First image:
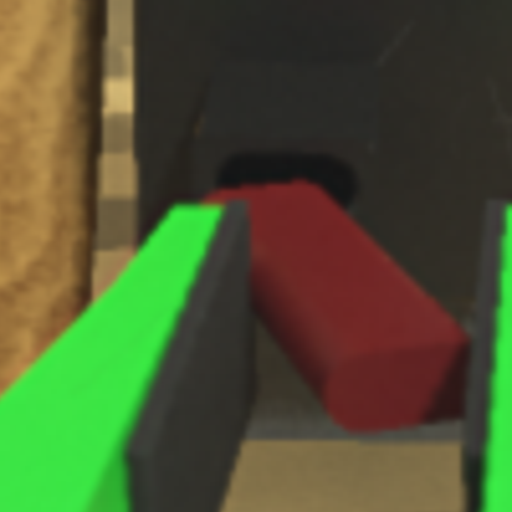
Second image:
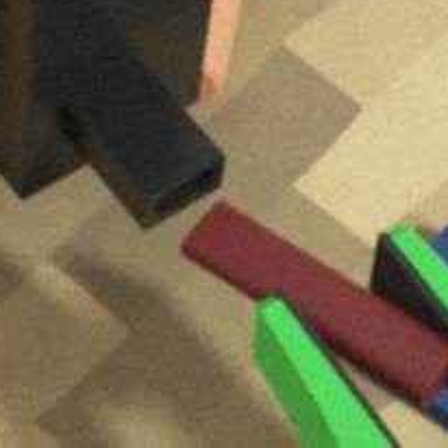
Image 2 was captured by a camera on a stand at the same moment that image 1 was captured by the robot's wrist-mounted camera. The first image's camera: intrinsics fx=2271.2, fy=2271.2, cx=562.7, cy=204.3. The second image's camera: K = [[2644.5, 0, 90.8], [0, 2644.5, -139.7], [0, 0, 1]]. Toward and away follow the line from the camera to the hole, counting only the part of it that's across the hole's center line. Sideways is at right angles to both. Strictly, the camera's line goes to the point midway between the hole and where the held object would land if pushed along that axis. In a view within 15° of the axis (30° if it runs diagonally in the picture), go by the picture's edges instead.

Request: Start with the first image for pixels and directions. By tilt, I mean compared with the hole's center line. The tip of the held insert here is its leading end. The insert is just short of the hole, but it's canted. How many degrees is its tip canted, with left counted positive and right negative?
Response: +14°

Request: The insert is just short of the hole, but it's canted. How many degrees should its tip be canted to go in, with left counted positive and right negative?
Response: -14°

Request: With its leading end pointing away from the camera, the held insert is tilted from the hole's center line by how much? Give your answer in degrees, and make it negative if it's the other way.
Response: 8

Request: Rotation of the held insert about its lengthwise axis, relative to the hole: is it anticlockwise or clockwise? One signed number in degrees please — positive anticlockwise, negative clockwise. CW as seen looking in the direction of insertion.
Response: 3

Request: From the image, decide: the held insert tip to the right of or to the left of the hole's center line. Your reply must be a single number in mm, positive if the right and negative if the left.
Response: -1

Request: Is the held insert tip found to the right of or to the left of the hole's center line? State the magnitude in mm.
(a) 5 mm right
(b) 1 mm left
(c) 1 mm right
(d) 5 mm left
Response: b
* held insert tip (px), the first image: (263, 217)
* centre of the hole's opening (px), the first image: (285, 190)
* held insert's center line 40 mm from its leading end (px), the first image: (395, 369)
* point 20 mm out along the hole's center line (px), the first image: (272, 280)
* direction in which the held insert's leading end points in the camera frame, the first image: [-0.33, -0.24, 0.91]
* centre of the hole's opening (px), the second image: (184, 193)
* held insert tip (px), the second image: (202, 227)
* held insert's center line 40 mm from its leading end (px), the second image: (422, 366)
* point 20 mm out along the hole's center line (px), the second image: (265, 287)
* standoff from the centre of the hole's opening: 6 mm
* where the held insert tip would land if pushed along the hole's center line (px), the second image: (177, 198)
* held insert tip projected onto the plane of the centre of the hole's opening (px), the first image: (267, 191)
